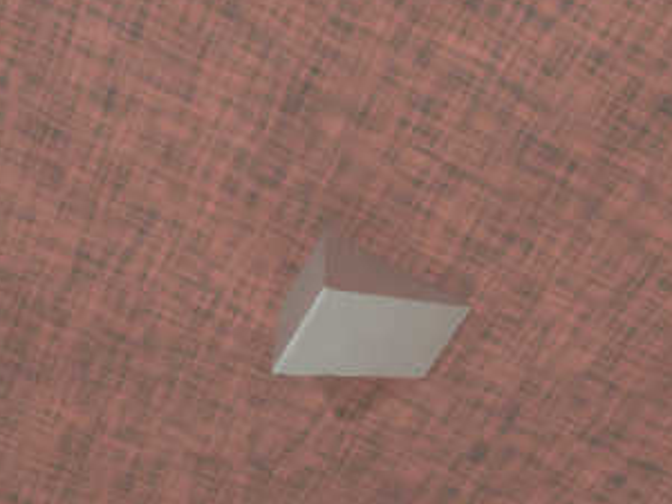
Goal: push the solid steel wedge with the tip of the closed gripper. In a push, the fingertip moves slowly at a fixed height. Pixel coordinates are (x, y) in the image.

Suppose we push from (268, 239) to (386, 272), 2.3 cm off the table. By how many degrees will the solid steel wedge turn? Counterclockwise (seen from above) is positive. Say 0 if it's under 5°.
-47
